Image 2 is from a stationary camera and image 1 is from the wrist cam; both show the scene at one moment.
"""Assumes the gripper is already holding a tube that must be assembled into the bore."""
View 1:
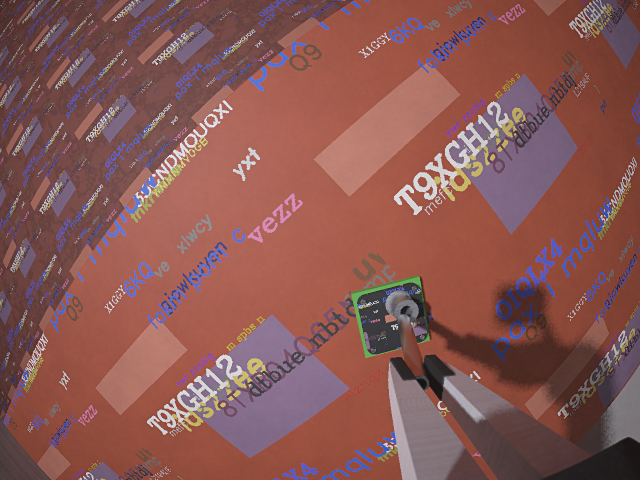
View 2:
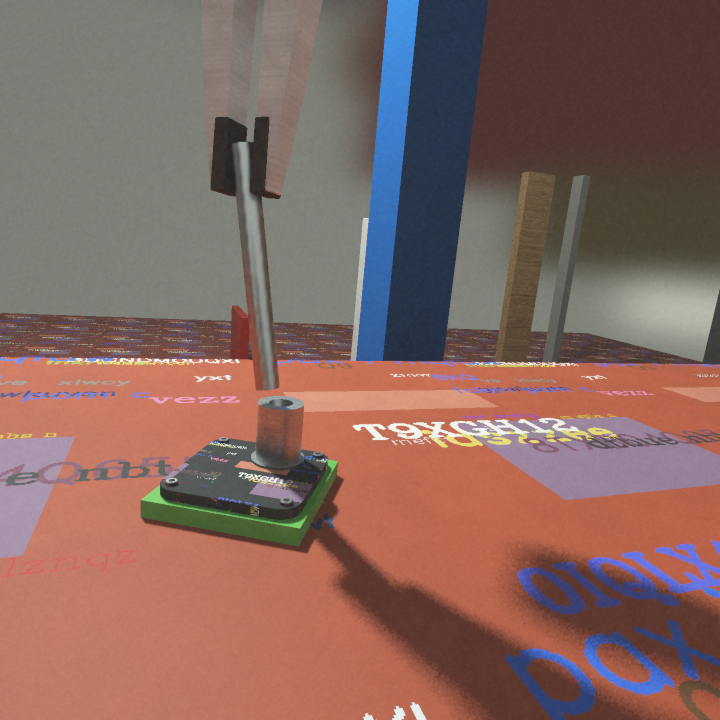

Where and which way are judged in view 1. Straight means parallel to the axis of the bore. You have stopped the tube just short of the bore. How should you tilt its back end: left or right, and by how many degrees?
Right, 10°
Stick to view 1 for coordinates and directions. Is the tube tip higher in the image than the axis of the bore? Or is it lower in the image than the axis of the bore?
lower
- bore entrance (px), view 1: (406, 312)
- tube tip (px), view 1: (403, 320)
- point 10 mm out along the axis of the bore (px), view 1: (409, 315)
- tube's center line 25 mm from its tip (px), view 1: (406, 331)
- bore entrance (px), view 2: (281, 402)
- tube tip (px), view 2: (267, 388)
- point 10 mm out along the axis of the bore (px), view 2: (282, 381)
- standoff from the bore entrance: 7 mm
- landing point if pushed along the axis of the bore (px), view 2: (266, 403)
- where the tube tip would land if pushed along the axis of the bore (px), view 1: (401, 317)
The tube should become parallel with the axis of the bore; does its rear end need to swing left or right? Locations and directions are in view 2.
right
